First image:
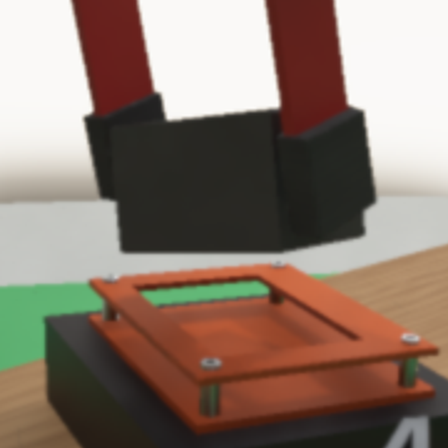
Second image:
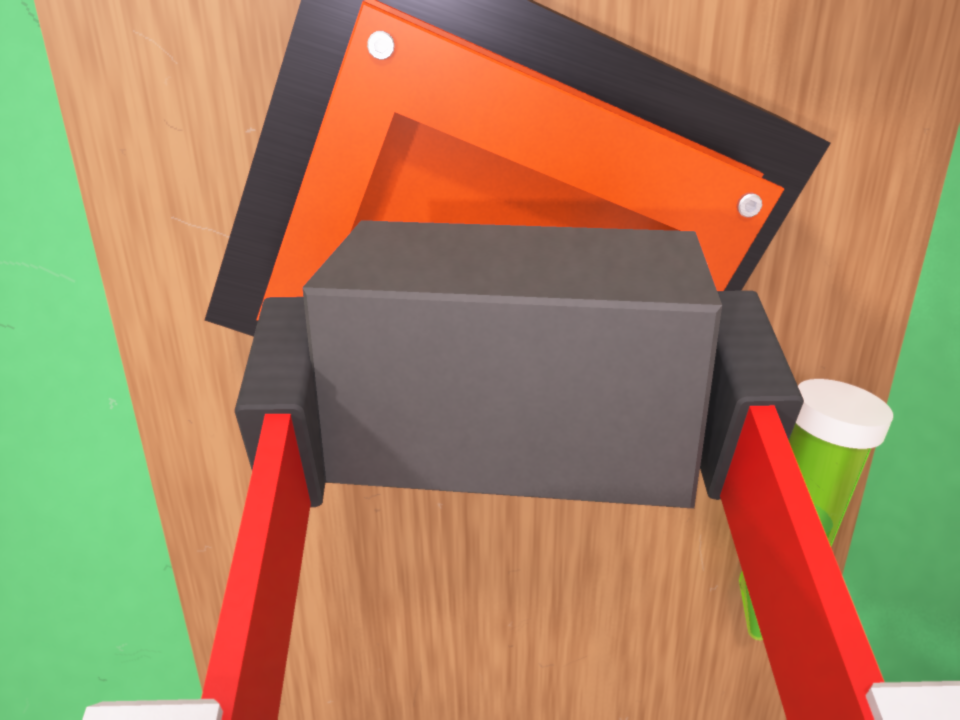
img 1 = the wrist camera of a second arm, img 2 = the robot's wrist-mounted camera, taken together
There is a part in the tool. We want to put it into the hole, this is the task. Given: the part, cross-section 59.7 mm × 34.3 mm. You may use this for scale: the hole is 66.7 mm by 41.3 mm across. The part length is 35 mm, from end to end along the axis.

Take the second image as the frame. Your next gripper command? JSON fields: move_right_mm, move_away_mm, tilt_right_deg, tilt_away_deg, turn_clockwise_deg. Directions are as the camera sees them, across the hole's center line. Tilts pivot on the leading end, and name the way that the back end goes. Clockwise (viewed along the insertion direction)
{"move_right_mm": 0.0, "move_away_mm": -1.5, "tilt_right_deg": 10, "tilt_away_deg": 4, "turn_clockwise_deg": 23}
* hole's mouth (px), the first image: [239, 310]
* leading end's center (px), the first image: [239, 245]
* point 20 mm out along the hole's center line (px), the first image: [242, 240]
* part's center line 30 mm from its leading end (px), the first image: [231, 134]
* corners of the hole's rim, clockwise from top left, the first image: [131, 285], [257, 274], [364, 339], [217, 357]
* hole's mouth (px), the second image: [510, 268]
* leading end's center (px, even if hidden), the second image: [523, 312]
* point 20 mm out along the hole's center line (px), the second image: [521, 308]
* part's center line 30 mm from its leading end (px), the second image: [507, 387]
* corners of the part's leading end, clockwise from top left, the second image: [367, 223], [689, 234], [671, 397], [377, 380]
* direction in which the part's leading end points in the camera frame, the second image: [0.13, -0.44, 0.89]
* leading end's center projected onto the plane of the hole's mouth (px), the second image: [512, 275]
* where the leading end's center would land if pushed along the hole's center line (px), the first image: [237, 312]
